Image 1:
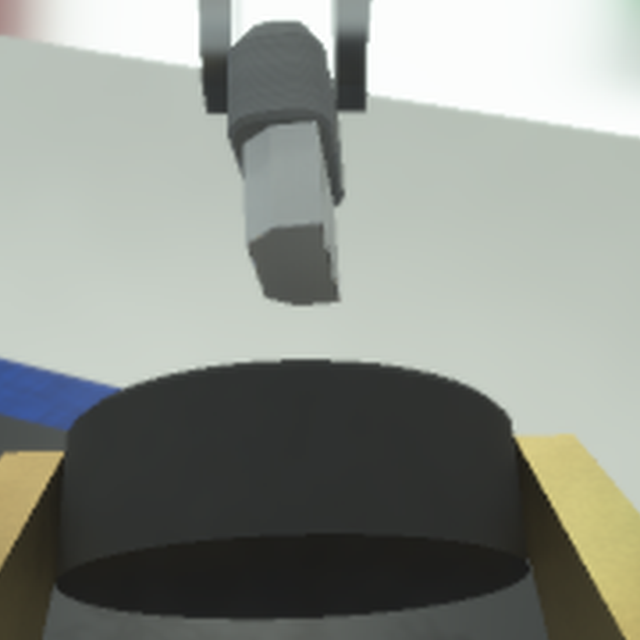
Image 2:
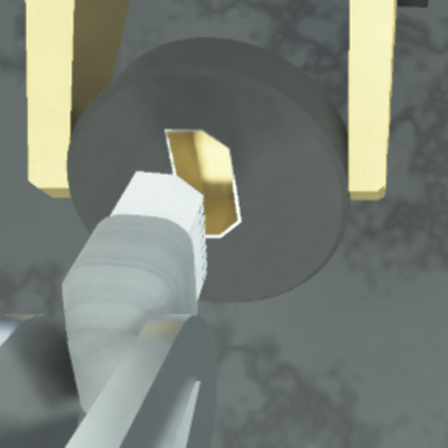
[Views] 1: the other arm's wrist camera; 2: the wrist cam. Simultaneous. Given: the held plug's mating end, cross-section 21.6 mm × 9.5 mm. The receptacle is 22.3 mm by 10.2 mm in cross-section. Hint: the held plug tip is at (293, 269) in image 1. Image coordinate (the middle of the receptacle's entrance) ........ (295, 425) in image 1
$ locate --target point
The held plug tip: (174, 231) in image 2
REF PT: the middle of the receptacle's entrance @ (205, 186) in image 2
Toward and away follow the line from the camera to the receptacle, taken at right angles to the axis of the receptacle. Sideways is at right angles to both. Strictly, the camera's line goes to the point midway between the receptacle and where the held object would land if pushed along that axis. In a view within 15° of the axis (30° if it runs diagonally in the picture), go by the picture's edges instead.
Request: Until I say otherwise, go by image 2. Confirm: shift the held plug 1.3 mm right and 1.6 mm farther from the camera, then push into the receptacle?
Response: No. Roll the held plug 6° counterclockwise, as seen from its tail end. Then make that move, and guide it straight in.
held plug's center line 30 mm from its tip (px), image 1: (284, 73)
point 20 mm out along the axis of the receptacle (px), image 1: (291, 271)
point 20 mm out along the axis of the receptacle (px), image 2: (178, 244)
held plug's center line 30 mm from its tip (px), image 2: (117, 363)
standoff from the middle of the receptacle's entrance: 19.2 mm
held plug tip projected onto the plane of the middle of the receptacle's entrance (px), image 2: (202, 176)
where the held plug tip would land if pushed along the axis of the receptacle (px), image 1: (297, 420)
